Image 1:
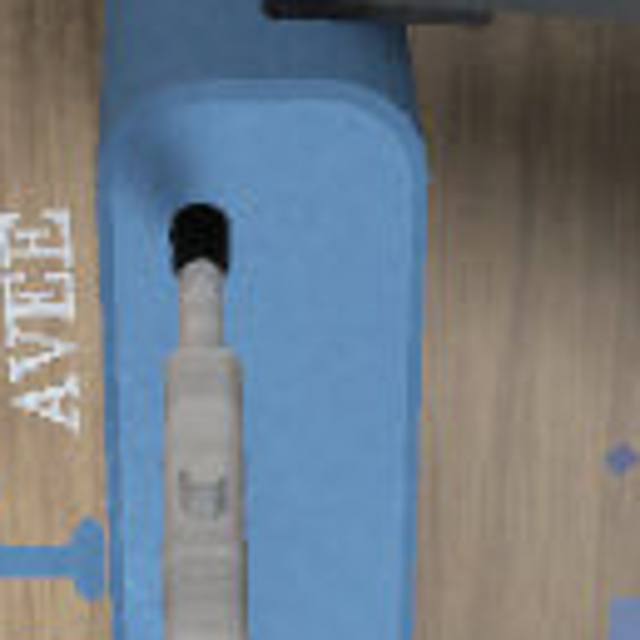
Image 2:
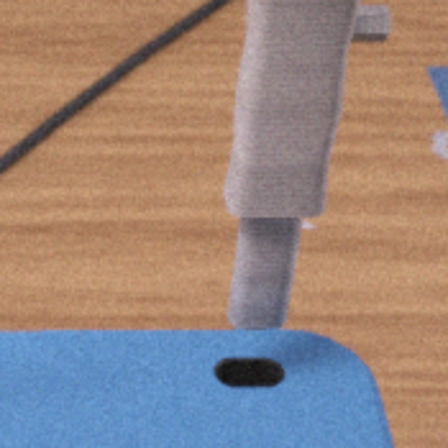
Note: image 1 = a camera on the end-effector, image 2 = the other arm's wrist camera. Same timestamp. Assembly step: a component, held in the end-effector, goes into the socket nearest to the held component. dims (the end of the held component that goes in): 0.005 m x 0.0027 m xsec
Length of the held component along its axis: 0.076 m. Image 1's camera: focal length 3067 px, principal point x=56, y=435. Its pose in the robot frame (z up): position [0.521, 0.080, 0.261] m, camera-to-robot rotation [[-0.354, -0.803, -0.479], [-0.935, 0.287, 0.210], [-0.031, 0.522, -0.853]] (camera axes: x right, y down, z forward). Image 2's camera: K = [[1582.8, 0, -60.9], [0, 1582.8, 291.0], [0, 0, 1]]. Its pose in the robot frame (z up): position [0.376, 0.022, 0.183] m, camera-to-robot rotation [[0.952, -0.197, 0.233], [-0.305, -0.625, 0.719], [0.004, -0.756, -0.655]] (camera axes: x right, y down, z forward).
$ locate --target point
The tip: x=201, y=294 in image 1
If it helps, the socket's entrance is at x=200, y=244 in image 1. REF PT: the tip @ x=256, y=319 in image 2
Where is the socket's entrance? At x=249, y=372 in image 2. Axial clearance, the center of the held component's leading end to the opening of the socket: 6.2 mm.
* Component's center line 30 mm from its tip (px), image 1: x=205, y=572
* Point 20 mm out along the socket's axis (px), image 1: x=202, y=412
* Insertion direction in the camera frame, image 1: [0.03, -0.55, 0.84]
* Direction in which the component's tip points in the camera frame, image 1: [0.03, -0.55, 0.84]
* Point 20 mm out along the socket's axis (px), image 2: x=275, y=190
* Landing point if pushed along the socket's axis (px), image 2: x=249, y=372
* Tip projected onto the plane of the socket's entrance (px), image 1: x=200, y=244
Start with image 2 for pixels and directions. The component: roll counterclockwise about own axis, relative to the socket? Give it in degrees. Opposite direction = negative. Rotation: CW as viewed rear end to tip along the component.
0.0
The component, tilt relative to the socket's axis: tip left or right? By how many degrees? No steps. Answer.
0.0°
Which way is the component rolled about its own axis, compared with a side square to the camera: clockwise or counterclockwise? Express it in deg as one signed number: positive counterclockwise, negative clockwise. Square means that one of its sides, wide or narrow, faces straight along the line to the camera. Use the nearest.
13.0
